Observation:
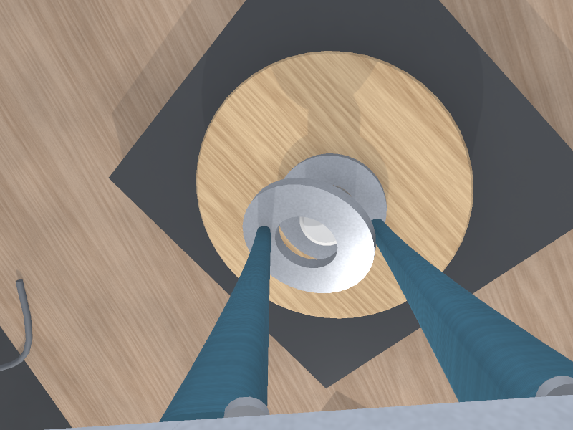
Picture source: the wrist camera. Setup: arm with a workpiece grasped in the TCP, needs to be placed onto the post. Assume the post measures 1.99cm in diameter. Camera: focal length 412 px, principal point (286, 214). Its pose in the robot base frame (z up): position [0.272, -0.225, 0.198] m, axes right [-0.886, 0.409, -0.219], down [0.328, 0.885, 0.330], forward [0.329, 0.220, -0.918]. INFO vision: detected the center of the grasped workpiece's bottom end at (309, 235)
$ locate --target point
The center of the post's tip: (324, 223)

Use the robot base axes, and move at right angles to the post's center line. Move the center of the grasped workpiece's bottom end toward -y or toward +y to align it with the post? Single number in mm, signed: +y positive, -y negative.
2
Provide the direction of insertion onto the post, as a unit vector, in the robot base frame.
[0.00, 0.00, -1.00]
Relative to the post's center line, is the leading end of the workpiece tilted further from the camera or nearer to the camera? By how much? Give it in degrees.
nearer, 16.9°
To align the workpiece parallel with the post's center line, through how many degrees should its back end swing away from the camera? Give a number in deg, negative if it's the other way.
-16.9
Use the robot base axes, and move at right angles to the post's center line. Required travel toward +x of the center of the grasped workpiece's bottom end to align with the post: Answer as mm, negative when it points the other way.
-2
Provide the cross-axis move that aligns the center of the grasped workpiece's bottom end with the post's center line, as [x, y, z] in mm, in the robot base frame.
[-2.5, 2.3, 0.0]
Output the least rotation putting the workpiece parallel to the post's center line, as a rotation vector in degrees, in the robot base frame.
[12, -12, 0]
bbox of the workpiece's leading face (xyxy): [248, 177, 376, 284]
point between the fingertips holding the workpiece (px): (320, 230)
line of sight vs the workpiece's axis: 41.1°
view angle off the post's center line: 21.9°
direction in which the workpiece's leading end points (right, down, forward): [0.31, -0.56, 0.77]
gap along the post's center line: 15 mm
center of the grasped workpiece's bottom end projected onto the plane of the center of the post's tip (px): (316, 219)
